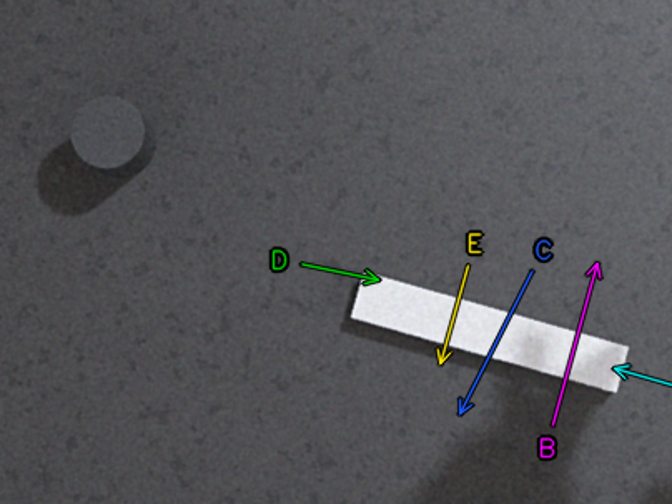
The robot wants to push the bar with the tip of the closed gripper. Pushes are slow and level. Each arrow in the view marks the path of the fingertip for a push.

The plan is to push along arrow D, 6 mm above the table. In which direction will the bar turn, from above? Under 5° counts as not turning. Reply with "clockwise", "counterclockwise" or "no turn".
no turn
